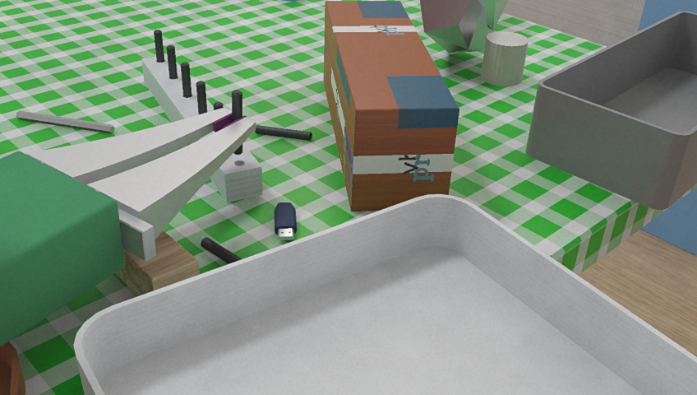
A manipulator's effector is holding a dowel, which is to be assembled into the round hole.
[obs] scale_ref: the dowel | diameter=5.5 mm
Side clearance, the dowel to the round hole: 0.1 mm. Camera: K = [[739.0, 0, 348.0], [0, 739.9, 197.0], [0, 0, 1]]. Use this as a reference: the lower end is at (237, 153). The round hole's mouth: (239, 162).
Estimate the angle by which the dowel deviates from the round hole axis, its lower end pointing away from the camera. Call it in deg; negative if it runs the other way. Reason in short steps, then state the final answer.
If it were straight, the dowel would be seen about 61° from end-on
It's seen about 60° from end-on
Its top leans 61 - 60 = 1° nearer to the camera, so its lower end points further from the camera
=> 1
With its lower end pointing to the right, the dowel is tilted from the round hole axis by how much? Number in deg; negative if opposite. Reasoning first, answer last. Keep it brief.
Lower end at (237, 153)
30 mm back along its center line: (237, 102)
If it were straight, that would be at (235, 102)
The difference has a component of 1.8 px to the right
At about 1.96 px/mm, that's 1.8 / 1.96 = 0.9 mm
Its top leans asin(0.9 / 30) = 2° that way, so its lower end points to the left
=> -2
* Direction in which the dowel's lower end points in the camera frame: [-0.07, 0.83, 0.55]
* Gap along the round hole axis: 6.5 mm
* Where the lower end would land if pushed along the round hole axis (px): (238, 163)
